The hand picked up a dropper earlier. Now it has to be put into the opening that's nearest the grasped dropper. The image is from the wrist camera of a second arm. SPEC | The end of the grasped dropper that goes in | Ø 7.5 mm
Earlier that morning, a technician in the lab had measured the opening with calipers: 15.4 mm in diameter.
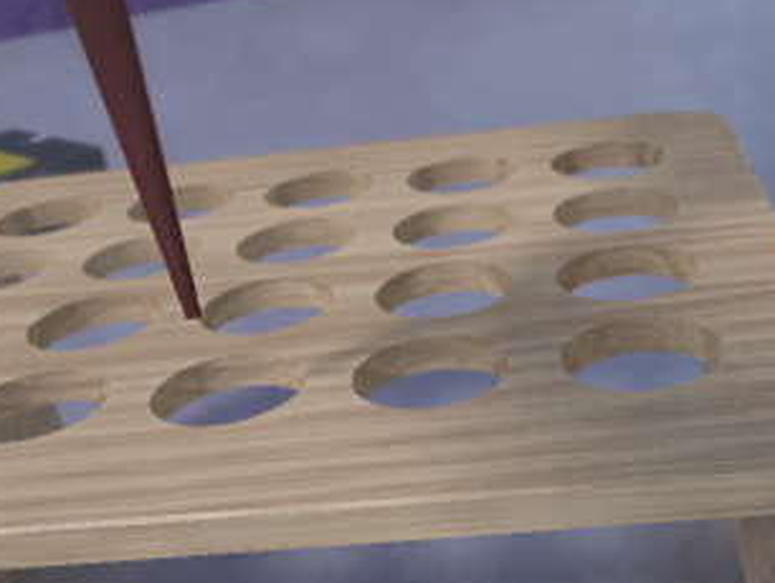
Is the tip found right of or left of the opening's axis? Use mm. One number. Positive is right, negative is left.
-2
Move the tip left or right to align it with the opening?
Right
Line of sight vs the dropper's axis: 69 degrees
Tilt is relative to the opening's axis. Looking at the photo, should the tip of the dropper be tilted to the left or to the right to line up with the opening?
To the left.
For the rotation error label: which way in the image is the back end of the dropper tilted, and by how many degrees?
Left, 4°
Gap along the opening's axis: 10 mm
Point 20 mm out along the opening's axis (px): (187, 193)
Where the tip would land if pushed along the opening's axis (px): (214, 411)
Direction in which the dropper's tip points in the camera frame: [0.21, 0.90, 0.39]
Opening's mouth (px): (228, 387)
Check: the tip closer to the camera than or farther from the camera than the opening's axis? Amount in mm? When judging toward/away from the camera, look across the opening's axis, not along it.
Closer, 4 mm
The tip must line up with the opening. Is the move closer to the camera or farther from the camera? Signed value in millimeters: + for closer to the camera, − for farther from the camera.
-4
